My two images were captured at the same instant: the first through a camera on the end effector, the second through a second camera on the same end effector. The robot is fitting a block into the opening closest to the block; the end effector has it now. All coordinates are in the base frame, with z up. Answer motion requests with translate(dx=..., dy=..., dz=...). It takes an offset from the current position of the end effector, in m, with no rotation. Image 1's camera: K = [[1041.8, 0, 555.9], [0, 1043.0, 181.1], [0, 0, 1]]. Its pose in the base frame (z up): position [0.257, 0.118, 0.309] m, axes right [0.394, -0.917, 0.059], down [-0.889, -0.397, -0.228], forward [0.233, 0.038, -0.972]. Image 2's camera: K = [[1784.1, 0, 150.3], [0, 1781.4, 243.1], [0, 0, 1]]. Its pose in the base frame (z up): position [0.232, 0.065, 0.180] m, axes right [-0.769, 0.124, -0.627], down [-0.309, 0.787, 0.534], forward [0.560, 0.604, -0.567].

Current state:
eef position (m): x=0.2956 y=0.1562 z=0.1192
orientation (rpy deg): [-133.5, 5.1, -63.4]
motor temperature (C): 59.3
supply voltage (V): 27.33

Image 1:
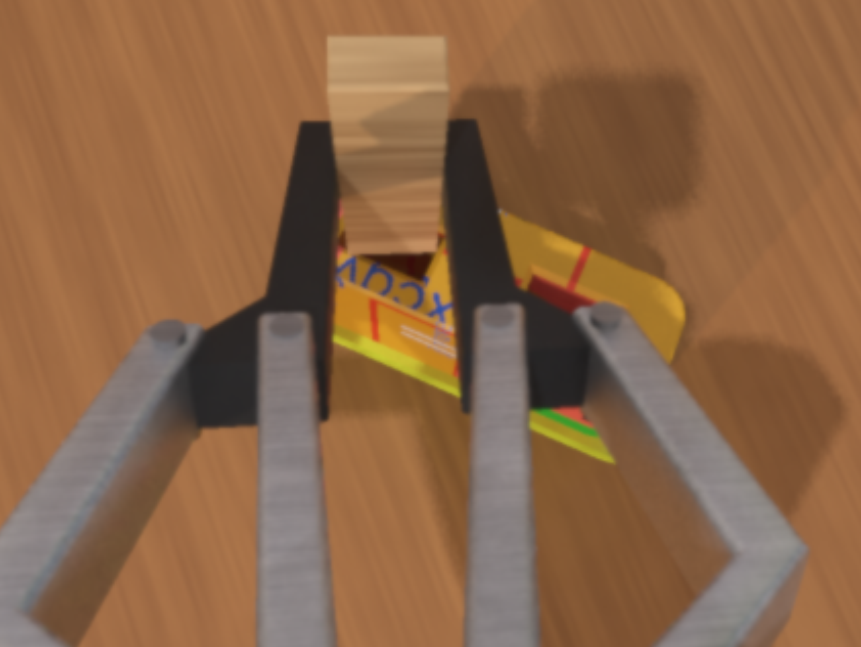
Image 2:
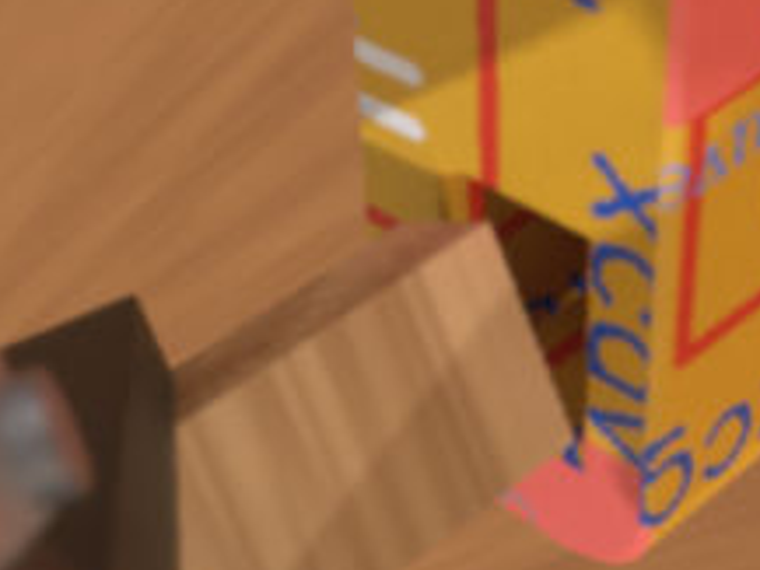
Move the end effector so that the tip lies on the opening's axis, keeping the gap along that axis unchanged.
translate(dx=-0.0006, dy=0.0000, dz=0.0001)

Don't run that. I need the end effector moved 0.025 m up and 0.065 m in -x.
translate(dx=-0.0650, dy=0.0000, dz=0.0250)
